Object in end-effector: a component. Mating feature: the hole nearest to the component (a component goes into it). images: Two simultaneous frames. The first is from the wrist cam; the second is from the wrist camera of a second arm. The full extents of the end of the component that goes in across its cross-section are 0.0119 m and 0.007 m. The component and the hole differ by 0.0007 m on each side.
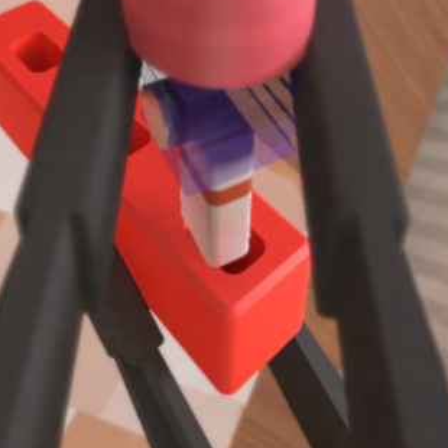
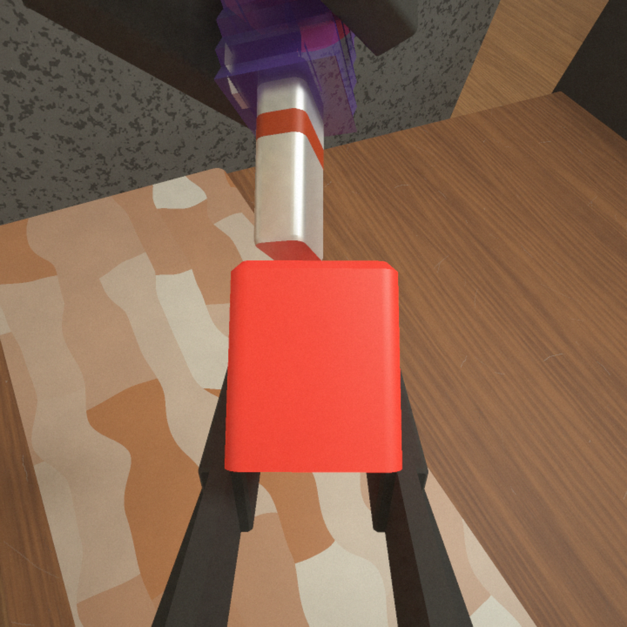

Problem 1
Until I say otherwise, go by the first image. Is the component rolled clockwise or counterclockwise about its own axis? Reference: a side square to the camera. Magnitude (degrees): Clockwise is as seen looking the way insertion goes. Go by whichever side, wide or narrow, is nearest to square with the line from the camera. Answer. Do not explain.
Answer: counterclockwise, 26.9°

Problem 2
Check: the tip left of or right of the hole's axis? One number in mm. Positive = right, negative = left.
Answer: -1.5

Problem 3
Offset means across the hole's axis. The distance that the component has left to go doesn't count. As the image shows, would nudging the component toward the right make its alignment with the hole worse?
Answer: No

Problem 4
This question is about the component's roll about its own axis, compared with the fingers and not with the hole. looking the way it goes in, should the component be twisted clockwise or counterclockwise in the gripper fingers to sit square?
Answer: clockwise

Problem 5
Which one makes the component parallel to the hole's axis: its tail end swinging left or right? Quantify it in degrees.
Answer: 0.0°

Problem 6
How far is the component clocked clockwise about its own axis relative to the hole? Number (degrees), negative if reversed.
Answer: 15.1

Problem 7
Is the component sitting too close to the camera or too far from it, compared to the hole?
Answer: Too close

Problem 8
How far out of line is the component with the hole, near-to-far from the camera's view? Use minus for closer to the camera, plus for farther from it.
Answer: -1.9 mm
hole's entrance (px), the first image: (223, 235)
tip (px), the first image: (214, 231)
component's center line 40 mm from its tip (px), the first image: (216, 27)
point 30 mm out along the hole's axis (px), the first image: (227, 97)
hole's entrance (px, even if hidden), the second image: (308, 279)
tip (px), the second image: (290, 254)
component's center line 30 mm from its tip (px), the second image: (293, 55)
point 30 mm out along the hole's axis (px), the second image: (309, 79)
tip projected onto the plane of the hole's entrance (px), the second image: (290, 279)
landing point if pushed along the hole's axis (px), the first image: (213, 245)
